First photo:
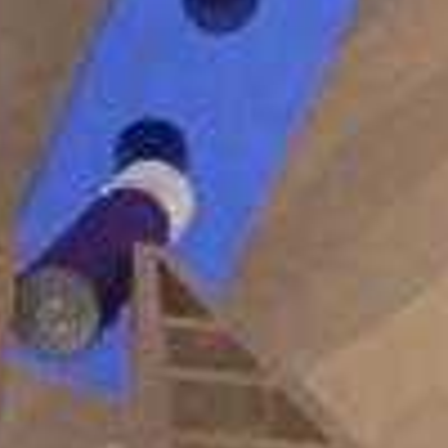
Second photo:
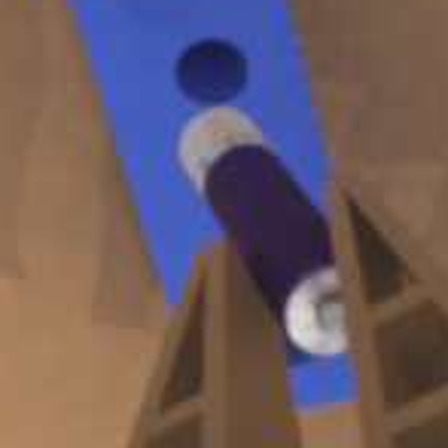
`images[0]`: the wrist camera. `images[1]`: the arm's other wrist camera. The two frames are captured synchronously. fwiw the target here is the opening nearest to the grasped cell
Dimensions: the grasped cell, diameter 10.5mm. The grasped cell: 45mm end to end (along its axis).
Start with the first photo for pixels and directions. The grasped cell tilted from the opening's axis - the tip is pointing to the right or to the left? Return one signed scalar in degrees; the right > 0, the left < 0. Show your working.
Tip at x=153, y=199
30 mm back along its center line: x=90, y=271
If it were straight, that would be at x=158, y=283
The difference has a component of 66.8 px to the left
At about 9.05 px/mm, that's 66.8 / 9.05 = 7.4 mm
Its rear end leans asin(7.4 / 30) = 14° that way, so its tip points to the right
Answer: 14
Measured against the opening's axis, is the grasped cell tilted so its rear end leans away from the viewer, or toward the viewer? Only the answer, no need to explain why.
Toward
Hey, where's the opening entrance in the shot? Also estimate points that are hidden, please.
x=151, y=154
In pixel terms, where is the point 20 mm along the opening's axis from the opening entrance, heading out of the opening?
x=153, y=197
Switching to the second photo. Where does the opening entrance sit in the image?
x=211, y=72
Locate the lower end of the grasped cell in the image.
x=217, y=144
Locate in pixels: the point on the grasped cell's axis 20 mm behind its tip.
x=262, y=208
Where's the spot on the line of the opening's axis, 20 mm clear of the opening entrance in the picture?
x=217, y=141
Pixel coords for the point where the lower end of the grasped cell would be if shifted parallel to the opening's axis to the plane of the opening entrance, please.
x=211, y=72
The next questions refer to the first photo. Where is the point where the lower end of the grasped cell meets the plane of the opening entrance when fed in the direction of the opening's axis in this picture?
x=151, y=154
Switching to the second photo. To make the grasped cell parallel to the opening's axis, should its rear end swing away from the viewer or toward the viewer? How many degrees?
6° away
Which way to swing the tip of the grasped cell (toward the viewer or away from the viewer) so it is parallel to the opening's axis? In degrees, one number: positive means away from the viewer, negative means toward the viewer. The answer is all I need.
-6
